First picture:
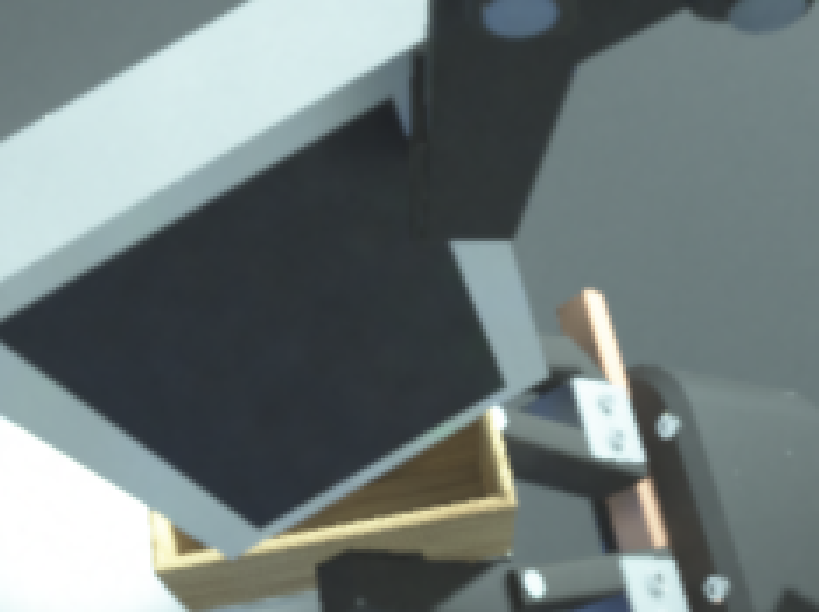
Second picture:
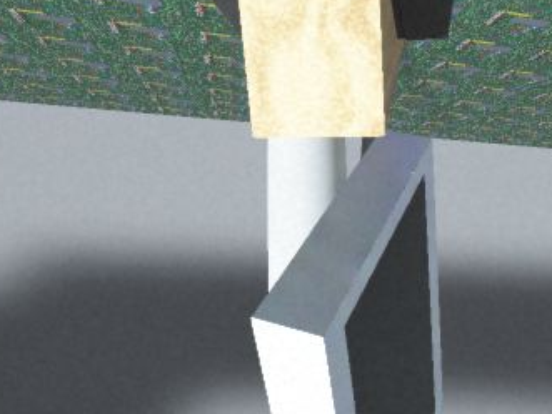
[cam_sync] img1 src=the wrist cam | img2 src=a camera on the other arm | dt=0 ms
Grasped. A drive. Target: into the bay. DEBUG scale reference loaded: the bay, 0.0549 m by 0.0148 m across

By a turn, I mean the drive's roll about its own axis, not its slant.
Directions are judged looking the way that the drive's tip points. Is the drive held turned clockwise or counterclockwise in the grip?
Counterclockwise
